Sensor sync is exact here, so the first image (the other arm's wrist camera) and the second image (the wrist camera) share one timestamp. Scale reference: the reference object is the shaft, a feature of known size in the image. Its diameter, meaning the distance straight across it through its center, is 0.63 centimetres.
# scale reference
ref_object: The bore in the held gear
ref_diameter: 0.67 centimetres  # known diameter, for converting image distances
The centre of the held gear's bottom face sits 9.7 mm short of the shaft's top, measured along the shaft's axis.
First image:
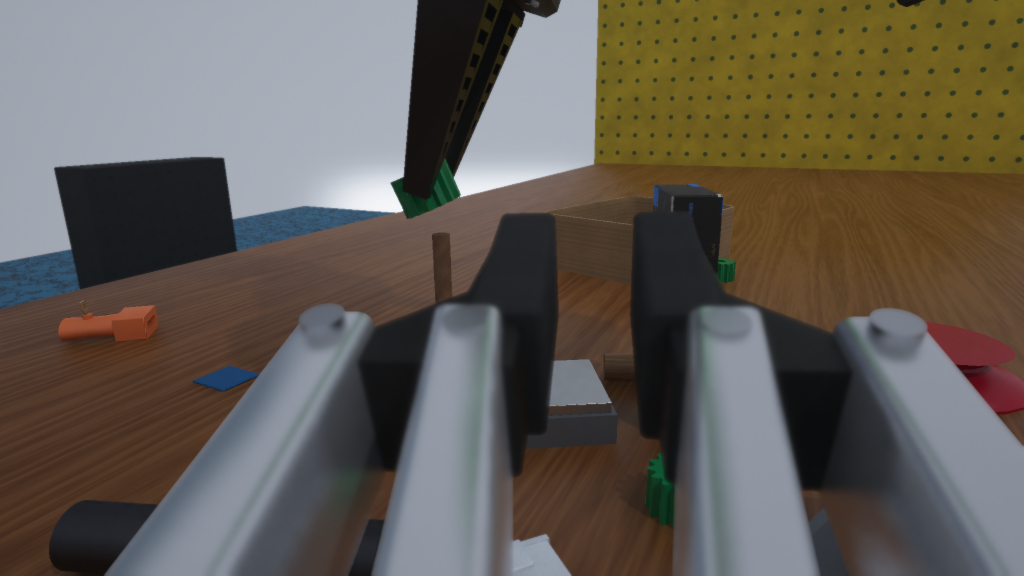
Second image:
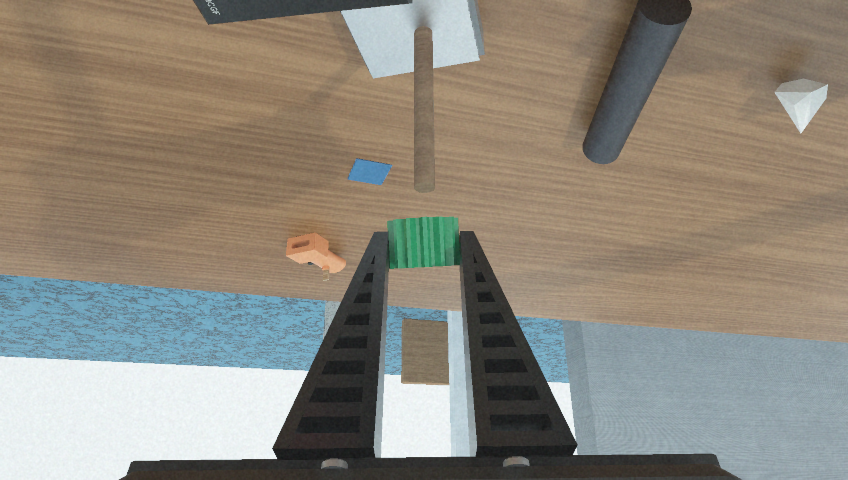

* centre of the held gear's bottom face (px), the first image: (434, 206)
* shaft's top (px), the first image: (440, 234)
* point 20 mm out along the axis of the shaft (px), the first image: (438, 177)
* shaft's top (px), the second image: (424, 187)
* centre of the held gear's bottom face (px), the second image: (422, 219)
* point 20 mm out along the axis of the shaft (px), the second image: (425, 249)
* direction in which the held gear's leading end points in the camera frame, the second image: [-0.05, -1.00, 0.05]
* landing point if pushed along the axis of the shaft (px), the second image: (422, 191)
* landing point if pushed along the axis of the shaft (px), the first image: (435, 233)
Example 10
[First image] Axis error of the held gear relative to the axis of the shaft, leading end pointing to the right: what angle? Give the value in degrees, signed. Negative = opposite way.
22
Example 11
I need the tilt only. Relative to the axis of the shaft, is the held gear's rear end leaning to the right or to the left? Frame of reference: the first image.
left
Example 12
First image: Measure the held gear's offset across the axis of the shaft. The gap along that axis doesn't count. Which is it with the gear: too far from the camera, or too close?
Too far from the camera, 1 mm.
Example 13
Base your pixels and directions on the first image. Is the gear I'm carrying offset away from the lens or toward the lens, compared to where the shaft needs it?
It's offset away from the lens.
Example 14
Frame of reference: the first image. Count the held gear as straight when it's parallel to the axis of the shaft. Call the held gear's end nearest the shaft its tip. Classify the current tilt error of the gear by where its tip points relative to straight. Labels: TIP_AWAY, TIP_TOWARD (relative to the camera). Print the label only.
TIP_TOWARD
